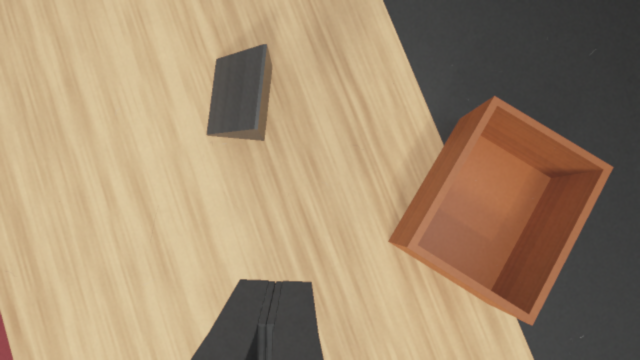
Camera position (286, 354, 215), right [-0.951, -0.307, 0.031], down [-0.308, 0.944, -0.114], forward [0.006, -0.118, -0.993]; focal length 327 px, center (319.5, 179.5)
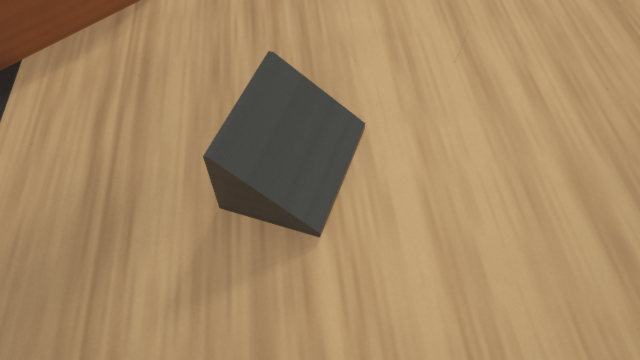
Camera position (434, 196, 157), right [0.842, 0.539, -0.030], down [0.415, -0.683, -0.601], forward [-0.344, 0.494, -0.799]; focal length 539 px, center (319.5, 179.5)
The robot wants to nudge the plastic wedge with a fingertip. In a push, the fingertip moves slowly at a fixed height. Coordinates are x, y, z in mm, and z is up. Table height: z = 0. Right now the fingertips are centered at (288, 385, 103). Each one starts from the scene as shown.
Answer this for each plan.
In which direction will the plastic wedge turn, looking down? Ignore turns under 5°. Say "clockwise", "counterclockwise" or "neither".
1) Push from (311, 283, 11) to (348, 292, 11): neither
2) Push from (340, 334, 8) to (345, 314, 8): neither
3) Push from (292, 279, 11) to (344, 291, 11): neither
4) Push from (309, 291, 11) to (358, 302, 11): clockwise
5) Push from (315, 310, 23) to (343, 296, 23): clockwise
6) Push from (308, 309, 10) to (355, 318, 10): clockwise
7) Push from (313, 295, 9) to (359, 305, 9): clockwise
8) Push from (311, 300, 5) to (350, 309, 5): clockwise
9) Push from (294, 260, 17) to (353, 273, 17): counterclockwise
